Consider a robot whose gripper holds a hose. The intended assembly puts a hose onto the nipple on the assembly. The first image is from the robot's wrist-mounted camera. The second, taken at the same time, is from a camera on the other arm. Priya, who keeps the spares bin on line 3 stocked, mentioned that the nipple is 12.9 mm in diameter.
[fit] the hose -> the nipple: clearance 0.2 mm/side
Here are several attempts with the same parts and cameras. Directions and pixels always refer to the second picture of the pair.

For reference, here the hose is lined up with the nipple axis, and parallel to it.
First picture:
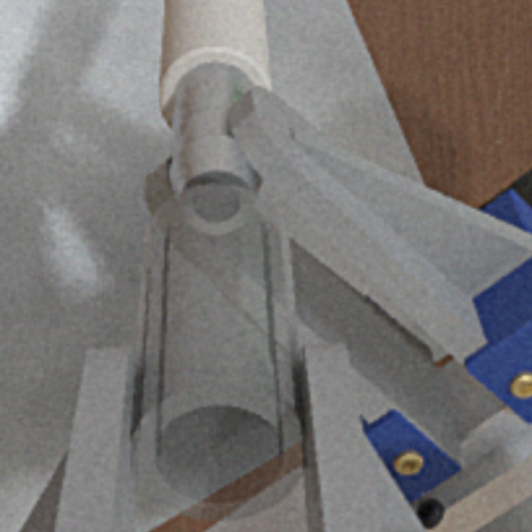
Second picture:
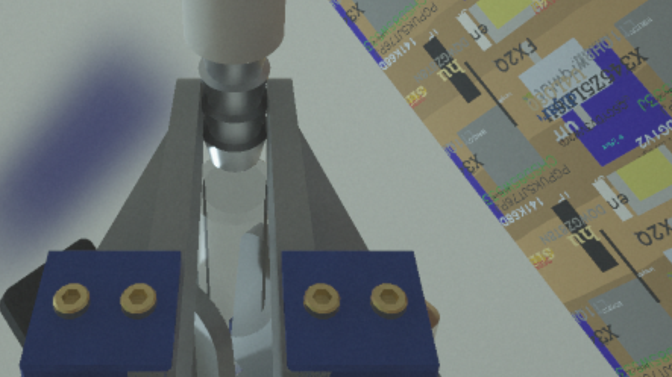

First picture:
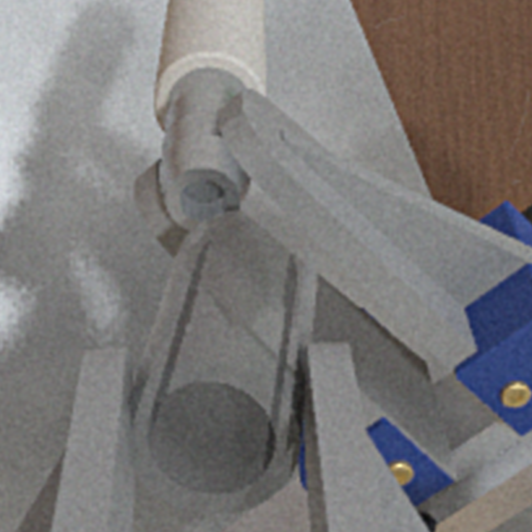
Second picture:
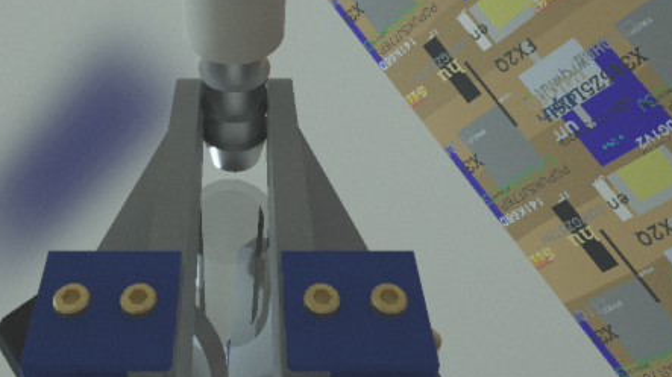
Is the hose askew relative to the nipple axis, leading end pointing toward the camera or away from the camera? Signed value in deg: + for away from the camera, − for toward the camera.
-8.5
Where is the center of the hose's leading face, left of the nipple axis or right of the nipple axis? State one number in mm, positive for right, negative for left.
-1.1
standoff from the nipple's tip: 10.9 mm

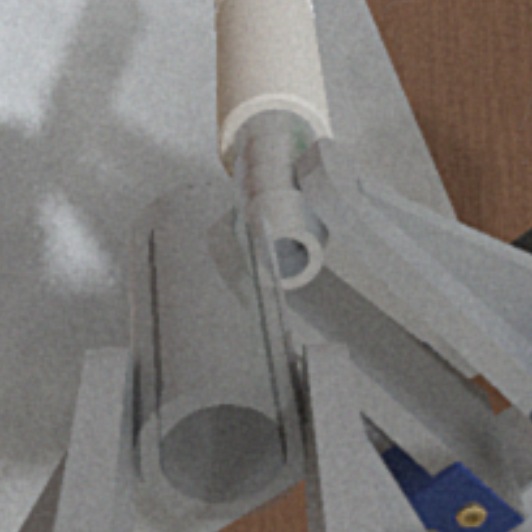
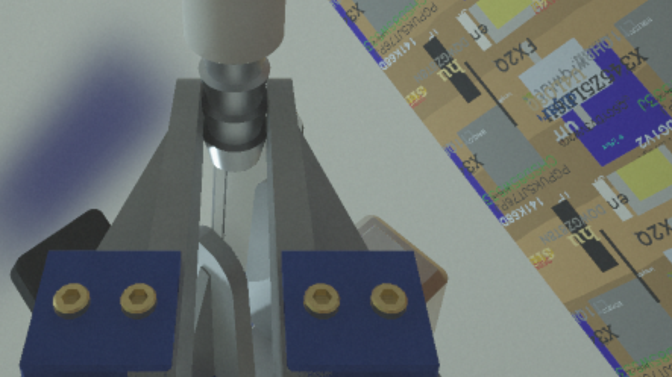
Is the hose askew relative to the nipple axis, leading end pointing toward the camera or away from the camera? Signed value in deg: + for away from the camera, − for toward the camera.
2.4
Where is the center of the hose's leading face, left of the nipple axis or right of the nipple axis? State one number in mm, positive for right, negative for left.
4.9
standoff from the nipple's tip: 3.7 mm

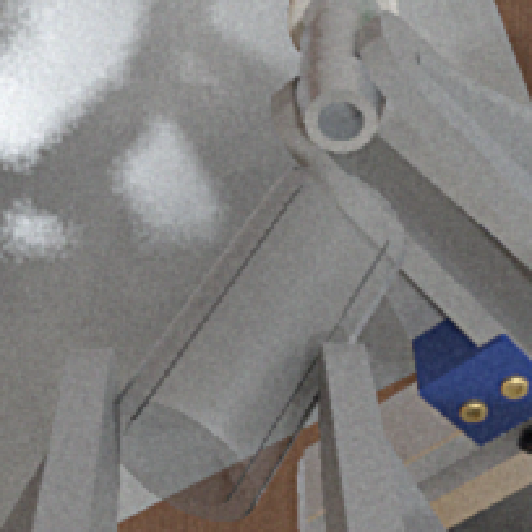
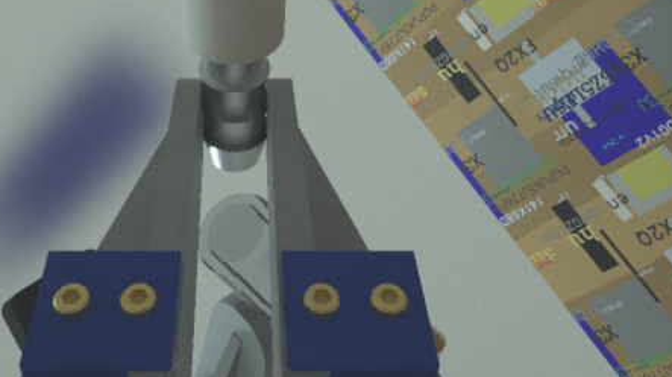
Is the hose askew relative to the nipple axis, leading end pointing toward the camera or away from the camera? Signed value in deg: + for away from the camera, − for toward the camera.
-8.9
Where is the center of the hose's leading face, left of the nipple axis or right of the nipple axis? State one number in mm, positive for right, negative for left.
-0.1
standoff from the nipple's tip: 24.9 mm
